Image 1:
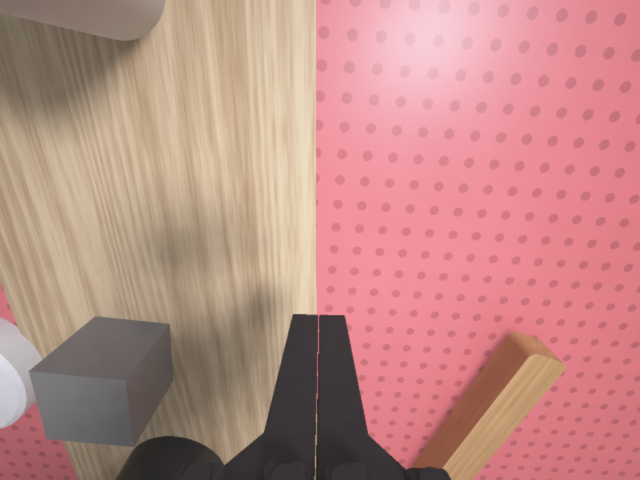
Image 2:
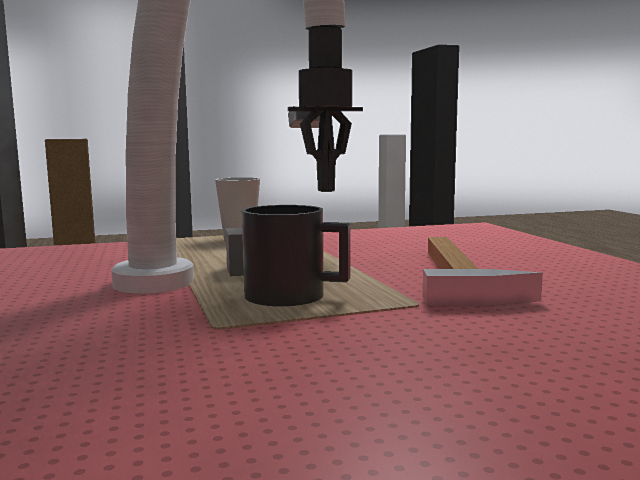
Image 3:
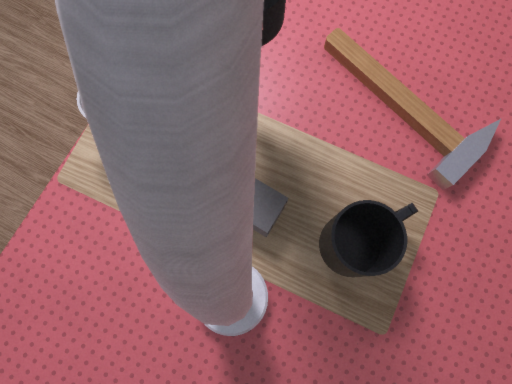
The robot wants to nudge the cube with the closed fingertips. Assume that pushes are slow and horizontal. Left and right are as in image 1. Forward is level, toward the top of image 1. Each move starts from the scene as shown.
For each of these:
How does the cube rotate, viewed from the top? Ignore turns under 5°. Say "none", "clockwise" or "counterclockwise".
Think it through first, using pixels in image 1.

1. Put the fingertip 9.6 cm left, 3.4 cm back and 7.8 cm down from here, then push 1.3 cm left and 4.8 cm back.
Center of mass: [113, 376]
Path: [166, 303] to [159, 364]
Looking along the push, its line passes 2.0 cm left of the center of mass.
Pushing on the left turns it clockwise.
Answer: clockwise

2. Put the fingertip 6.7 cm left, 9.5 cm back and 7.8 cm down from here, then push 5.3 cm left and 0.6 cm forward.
Center of mass: [113, 376]
Path: [223, 379] to [146, 372]
Looking along the push, its line passes 1.2 cm left of the center of mass.
Pushing on the left turns it clockwise.
Answer: clockwise

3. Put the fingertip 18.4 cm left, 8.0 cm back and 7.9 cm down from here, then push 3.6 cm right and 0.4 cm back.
Center of mass: [113, 376]
Path: [52, 359] to [105, 365]
Looking along the push, its line passes 1.0 cm right of the center of mass.
Pushing on the right turns it counterclockwise.
Answer: counterclockwise
